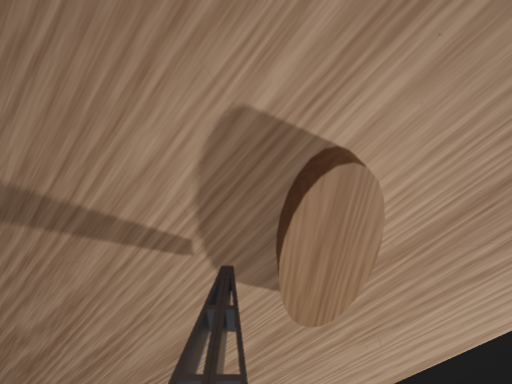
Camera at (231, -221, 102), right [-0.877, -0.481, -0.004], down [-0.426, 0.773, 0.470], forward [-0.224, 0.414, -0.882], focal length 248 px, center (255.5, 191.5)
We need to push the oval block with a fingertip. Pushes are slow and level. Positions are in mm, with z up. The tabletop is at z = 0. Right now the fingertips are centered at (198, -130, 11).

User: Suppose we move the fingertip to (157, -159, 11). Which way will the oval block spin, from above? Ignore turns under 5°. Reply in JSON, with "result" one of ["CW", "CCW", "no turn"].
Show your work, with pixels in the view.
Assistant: The push goes from (228, 273) to (326, 265).
In the view, it goes mostly right.
The center of mass is at (322, 246).
The push's line passes below the center of mass.
Pushing right, below the center of mass, turns it counterclockwise.
Answer: {"result": "CCW"}
